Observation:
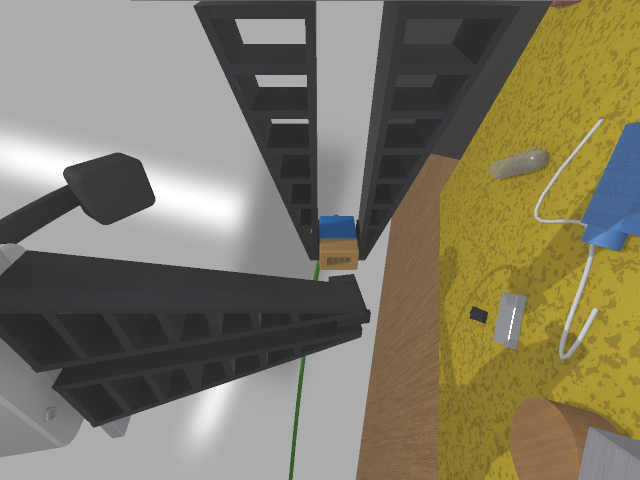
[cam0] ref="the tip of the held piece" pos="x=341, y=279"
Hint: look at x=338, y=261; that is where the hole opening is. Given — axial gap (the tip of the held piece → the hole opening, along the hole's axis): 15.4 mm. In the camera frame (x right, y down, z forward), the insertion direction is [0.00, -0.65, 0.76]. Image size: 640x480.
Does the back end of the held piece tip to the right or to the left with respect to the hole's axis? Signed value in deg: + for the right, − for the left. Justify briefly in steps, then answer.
Tip at x=341, y=279
20 mm back along its center line: x=351, y=313
If it were straight, that would be at x=343, y=316
The difference has a component of 7.9 px to the right
At about 2.47 px/mm, that's 7.9 / 2.47 = 3.2 mm
Its back end leans asin(3.2 / 20) = 9° that way, so its tip points to the left
=> 9
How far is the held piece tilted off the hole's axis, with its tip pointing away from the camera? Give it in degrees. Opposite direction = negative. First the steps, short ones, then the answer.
If it were straight, the held piece would be seen about 48° from end-on
It's seen about 45° from end-on
Its back end leans 48 - 45 = 3° nearer to the camera, so its tip points further from the camera
=> 3
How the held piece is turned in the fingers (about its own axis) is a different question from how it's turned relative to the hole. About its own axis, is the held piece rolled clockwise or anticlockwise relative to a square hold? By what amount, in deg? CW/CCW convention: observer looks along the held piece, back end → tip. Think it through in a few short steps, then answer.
Across its tip, its midline runs from x=328, y=280 to x=353, y=277
Square in the fingers, that would run from x=328, y=280 to x=353, y=277
So it's rolled about 0°
=> 0°
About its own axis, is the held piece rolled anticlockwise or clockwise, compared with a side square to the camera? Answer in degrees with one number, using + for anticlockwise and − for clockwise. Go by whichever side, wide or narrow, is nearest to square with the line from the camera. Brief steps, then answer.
Across its tip, its midline runs from x=328, y=280 to x=353, y=277
Square to the camera, that would run from x=328, y=283 to x=353, y=275
So it's rolled about 14° clockwise
=> -14
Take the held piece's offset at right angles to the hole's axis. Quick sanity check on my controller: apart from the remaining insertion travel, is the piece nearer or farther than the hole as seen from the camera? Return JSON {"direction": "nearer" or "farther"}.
{"direction": "nearer"}
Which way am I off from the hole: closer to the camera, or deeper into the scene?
Closer to the camera.
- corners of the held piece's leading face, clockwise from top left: x=328, y=276, x=354, y=273, x=353, y=282, x=328, y=285
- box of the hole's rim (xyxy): [326, 257, 351, 265]
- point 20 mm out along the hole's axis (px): x=341, y=292
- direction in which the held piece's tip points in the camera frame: [-0.15, -0.58, 0.80]
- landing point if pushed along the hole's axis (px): x=339, y=255
